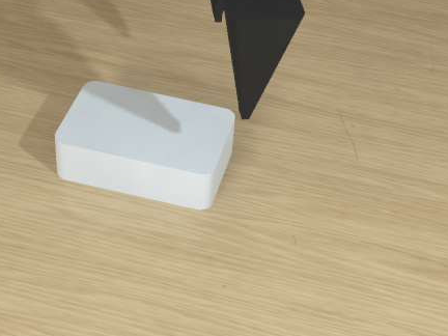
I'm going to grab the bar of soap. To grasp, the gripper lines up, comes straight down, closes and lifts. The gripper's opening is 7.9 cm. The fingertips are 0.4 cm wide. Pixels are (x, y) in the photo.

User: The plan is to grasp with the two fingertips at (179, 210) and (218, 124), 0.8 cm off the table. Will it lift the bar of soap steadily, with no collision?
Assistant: Yes.
